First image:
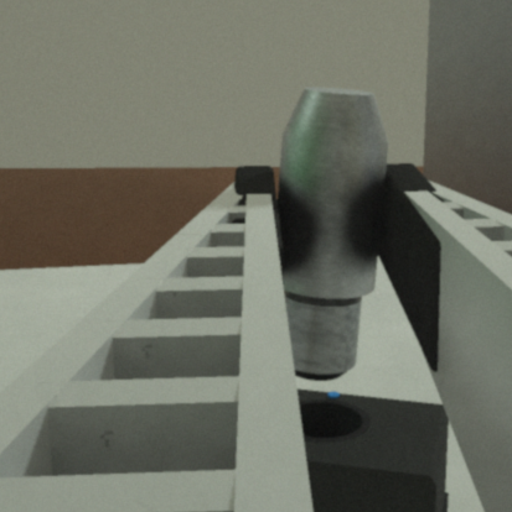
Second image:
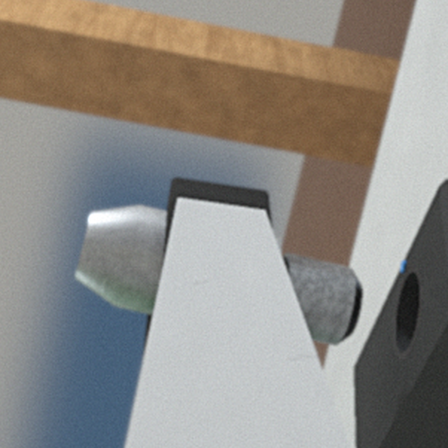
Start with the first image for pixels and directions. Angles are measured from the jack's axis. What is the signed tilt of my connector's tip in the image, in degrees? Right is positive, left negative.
-4°

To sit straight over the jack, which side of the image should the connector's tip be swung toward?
Right

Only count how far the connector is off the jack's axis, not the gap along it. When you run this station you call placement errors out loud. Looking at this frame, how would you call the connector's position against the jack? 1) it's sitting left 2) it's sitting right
1

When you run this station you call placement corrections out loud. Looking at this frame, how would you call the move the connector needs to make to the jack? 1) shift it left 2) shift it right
2
